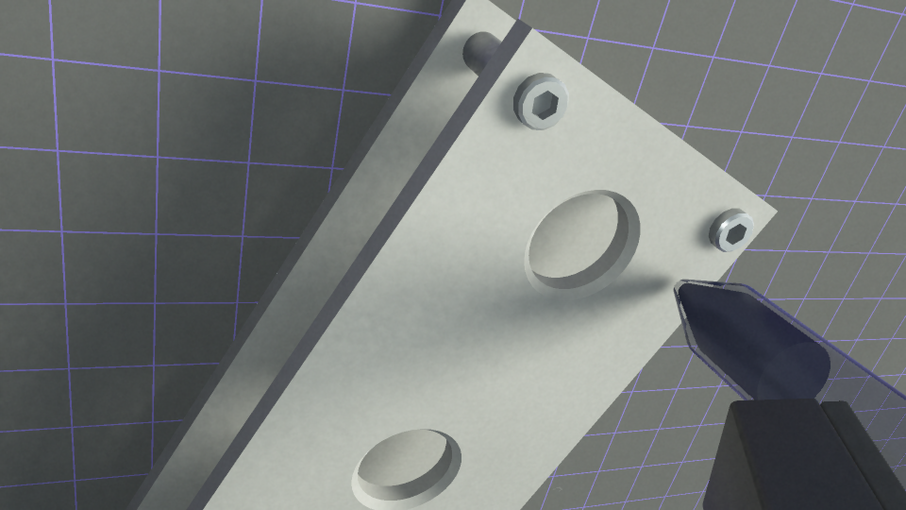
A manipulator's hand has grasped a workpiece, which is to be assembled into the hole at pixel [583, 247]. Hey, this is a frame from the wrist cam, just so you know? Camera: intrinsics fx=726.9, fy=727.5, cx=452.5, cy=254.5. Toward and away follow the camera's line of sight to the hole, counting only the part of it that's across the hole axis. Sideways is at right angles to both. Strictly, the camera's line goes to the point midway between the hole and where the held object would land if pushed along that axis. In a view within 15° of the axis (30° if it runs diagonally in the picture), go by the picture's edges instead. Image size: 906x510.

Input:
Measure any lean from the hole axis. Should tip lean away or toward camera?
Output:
toward
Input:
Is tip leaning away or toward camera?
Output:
away
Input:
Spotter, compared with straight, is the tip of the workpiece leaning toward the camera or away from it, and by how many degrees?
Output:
Away from the camera, 8°
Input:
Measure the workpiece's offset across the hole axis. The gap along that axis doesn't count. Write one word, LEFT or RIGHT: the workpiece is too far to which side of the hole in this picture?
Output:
RIGHT
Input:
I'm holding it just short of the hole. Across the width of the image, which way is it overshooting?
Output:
To the right.
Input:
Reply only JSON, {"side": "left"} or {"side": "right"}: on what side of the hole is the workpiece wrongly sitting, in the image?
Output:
{"side": "right"}
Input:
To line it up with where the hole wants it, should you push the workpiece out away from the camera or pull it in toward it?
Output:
Pull in
